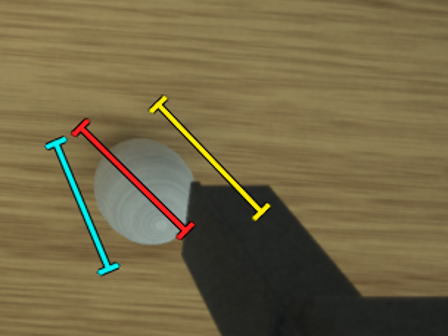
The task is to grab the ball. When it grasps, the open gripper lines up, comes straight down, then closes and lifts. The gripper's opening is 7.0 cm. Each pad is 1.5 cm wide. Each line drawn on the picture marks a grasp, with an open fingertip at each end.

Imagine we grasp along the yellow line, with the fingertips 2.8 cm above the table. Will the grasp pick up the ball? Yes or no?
No
